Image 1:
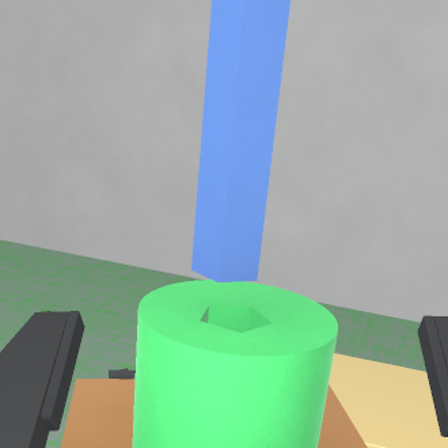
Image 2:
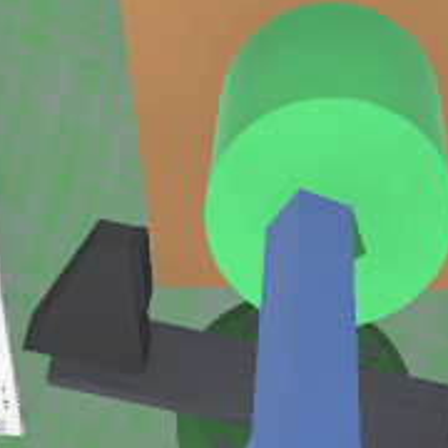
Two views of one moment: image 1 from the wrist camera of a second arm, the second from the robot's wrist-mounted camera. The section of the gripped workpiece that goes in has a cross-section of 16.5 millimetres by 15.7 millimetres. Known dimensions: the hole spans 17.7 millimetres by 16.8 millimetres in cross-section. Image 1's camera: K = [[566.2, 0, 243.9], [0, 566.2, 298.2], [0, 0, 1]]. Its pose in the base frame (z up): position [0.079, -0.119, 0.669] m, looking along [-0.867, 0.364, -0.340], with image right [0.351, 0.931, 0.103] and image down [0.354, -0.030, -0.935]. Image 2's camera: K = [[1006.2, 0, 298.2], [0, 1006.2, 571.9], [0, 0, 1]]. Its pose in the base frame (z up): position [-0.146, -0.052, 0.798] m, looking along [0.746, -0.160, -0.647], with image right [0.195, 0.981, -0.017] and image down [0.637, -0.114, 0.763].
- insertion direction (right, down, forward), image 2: [0.02, -0.76, 0.65]
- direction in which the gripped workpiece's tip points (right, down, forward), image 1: [-0.10, 0.93, 0.34]
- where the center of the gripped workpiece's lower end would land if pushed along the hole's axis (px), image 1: [223, 305]
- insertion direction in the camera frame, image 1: [-0.10, 0.93, 0.34]
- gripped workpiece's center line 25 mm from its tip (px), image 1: [236, 170]

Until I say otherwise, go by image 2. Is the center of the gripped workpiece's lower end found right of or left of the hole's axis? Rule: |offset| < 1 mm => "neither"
left

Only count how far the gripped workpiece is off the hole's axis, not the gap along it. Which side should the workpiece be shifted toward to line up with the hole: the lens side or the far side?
the far side
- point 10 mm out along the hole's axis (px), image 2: [322, 268]

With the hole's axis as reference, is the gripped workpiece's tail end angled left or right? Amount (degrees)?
0.1° right
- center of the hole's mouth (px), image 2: [322, 239]

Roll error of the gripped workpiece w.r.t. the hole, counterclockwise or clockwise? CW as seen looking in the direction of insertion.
clockwise

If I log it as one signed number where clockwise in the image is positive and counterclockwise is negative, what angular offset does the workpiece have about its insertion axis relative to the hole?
20.5°
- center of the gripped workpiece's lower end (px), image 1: [226, 272]
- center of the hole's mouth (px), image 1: [235, 317]
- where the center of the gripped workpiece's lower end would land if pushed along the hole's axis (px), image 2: [312, 205]
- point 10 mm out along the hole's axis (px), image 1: [239, 277]
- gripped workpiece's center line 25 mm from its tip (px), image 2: [311, 310]
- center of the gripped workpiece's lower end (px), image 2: [312, 230]

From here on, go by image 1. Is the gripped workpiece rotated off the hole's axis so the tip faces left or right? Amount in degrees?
0.1° left
